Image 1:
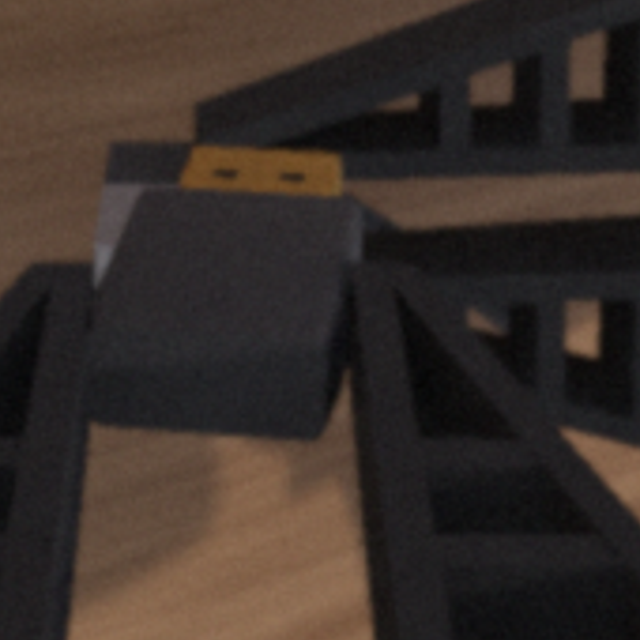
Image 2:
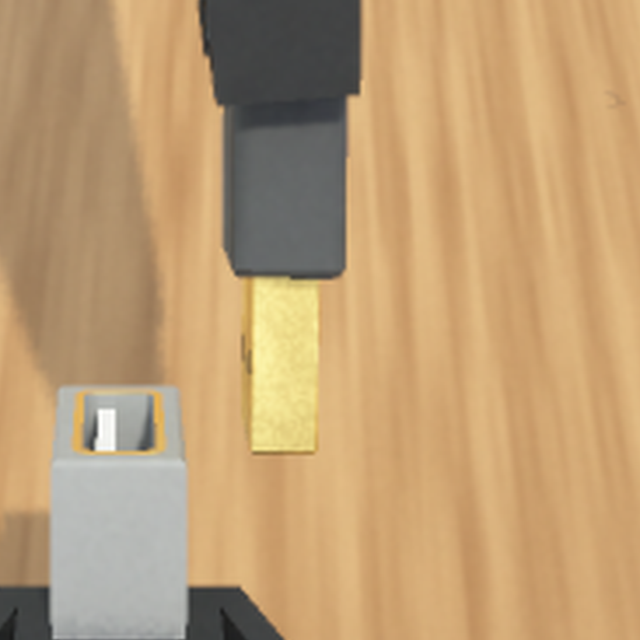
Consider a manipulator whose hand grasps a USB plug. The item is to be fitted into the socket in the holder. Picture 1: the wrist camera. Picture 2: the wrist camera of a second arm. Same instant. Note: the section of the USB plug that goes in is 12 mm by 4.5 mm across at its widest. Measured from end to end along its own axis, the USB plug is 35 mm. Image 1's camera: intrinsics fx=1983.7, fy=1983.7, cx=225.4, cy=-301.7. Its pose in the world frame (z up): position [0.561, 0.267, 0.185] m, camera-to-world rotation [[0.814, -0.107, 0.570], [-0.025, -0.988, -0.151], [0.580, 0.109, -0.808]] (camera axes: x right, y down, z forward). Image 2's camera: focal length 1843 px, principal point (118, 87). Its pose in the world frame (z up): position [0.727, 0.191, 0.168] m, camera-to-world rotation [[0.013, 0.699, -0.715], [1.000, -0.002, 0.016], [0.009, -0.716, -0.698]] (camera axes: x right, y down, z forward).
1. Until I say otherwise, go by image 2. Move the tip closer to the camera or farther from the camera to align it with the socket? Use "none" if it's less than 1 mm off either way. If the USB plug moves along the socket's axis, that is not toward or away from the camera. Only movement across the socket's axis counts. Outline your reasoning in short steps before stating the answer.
Image 2: tip at (277, 436), socket at (118, 420)
Image 1: tip at (266, 175), socket at (196, 299)
Let g be the gap along the axis, d the offset away from image 2's camera, and s the offset to the right in image 2
s ≈ 11.3 mm
In image 2 it looks -1.0 mm out along the axis: 0.95 g + 0.33 d - 0.01 s = -1.0
In image 1 it looks 5.4 mm across the axis (right is positive): -1.0 d = 5.4
Solving: g = 0.9 mm, d = -5.4 mm
So: farther

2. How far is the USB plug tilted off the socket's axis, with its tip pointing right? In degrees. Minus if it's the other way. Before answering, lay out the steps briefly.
Tip at (277, 436)
20 mm back along its center line: (281, 149)
If it were straight, that would be at (281, 154)
The difference has a component of 1.6 px right
At about 14.59 px/mm, that's 1.6 / 14.59 = 0.1 mm
Its tail end leans asin(0.1 / 20) = 0° that way
So: 0

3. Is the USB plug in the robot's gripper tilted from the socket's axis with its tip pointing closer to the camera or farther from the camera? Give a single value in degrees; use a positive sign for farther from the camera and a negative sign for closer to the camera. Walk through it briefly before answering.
If it were straight, the USB plug would be seen about 71° from end-on
It's seen about 78° from end-on
Its tail end leans 78 - 71 = 7° farther from the camera, so its tip points closer to the camera
So: -7
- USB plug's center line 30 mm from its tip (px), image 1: (216, 344)
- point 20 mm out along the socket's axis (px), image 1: (192, 422)
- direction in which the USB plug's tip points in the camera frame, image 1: [0.13, -0.14, 0.98]
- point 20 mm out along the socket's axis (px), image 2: (118, 151)
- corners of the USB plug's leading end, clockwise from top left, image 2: (240, 418), (302, 419), (318, 455), (250, 454)
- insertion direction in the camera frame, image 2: [0.00, 0.99, 0.15]
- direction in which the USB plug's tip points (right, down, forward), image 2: [-0.01, 1.00, 0.02]
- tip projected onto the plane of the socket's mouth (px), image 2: (277, 448)
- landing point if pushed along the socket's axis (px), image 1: (266, 171)

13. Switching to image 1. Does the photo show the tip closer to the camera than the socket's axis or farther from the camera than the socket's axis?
closer

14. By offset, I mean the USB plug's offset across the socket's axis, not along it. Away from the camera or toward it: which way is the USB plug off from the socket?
toward
